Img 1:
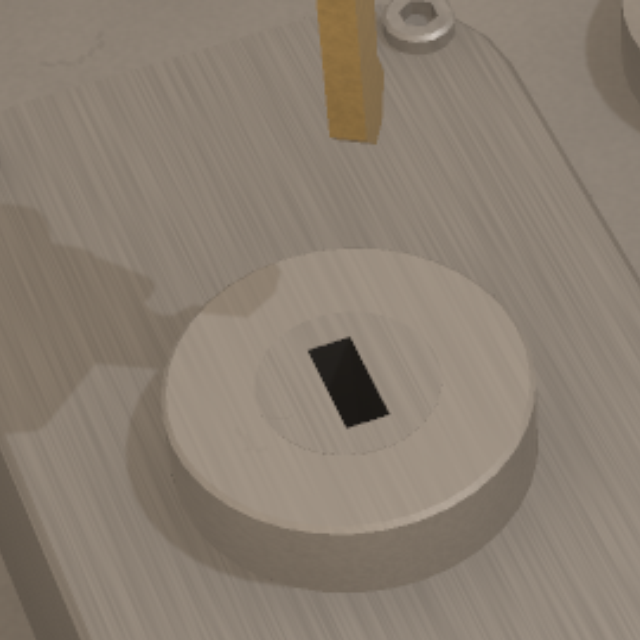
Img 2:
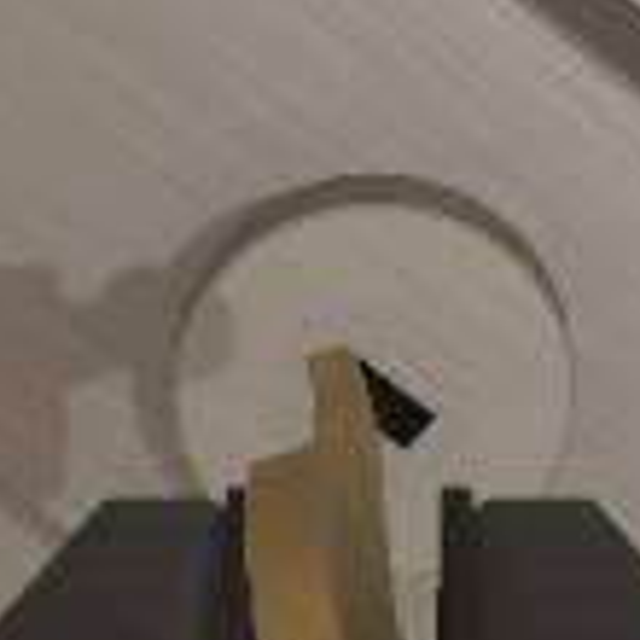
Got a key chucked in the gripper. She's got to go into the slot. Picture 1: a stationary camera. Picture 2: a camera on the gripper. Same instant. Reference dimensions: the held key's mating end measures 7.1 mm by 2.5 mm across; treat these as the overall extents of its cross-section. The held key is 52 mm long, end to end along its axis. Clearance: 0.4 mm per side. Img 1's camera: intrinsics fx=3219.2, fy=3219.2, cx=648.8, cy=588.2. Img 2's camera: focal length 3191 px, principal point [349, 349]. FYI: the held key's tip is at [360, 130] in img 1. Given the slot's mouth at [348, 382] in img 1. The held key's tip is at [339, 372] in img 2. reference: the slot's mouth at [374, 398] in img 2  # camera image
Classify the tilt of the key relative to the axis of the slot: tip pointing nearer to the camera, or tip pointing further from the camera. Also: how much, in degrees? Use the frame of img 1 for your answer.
Further, 2°
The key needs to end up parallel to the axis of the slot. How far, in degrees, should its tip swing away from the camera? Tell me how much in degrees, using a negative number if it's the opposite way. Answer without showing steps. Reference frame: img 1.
-2
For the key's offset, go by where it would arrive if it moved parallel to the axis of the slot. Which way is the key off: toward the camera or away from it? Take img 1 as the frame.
Away from the camera, 7.7 mm.
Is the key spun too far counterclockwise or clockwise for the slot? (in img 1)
Clockwise
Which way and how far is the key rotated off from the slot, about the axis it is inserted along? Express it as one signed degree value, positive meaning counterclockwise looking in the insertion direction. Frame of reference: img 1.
-32°
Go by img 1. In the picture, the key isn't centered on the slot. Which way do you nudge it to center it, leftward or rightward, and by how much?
Leftward, 2.5 mm
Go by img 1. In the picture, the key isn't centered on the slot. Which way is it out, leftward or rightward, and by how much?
Rightward, 2.5 mm
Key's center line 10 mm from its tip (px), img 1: [351, 25]
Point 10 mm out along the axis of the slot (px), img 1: [338, 286]
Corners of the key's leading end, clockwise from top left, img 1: [345, 117], [382, 121], [376, 144], [339, 140]
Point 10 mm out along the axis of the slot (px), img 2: [375, 454]
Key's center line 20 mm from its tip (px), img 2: [346, 510]
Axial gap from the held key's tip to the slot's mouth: 16.7 mm
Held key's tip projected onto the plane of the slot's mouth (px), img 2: [339, 283]
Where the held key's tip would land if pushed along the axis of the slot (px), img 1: [376, 297]
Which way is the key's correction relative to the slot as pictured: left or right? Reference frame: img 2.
Right
